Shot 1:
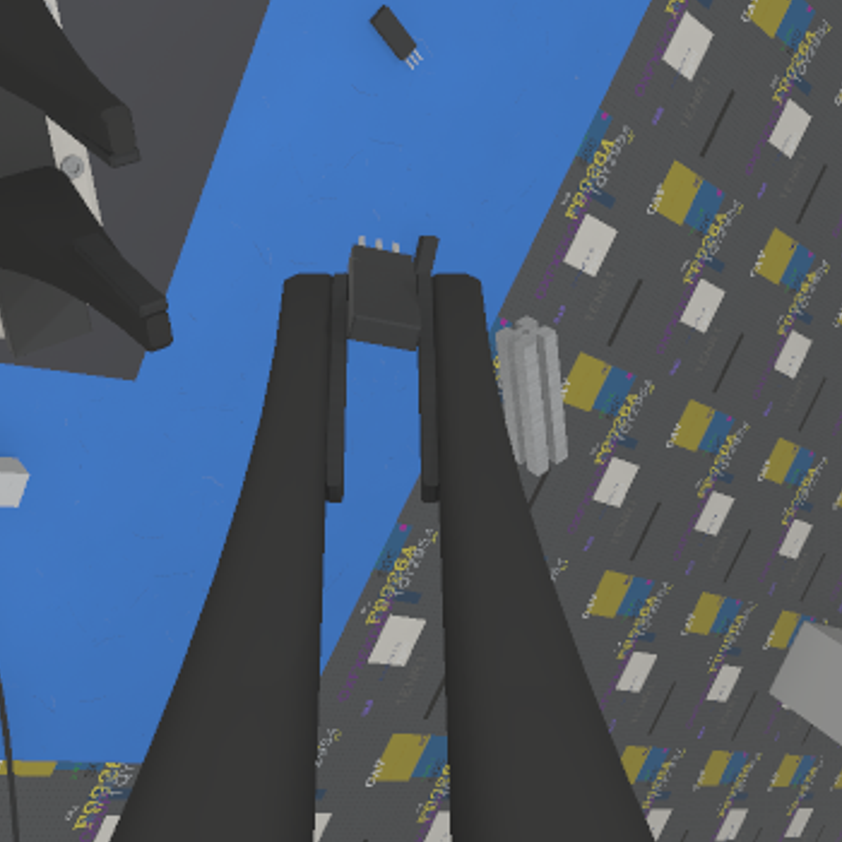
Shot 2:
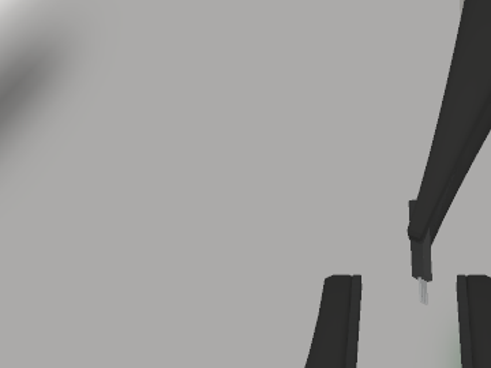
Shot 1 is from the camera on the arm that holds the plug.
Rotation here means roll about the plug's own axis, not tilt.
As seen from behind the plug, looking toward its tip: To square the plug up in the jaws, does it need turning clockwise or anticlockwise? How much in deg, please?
anticlockwise, 12.6 deg
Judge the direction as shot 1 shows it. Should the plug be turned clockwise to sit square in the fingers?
no
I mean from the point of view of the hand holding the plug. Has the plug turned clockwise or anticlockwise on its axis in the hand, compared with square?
clockwise
